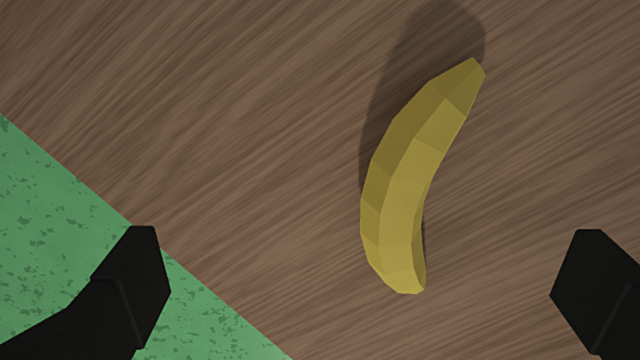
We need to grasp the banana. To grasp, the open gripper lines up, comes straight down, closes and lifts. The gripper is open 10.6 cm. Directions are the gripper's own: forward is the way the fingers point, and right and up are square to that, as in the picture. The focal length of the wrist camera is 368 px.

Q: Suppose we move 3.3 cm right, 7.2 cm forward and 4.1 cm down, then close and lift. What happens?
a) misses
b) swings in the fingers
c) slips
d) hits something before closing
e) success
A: e

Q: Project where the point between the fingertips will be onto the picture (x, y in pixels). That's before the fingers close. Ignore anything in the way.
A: (412, 227)
